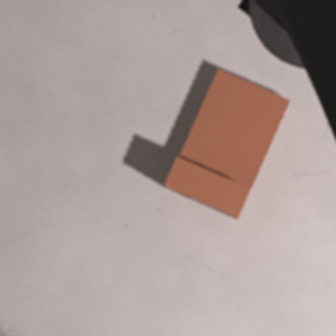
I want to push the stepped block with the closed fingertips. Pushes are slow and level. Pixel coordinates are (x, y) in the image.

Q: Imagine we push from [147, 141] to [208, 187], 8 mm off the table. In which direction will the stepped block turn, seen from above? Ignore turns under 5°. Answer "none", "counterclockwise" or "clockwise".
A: counterclockwise
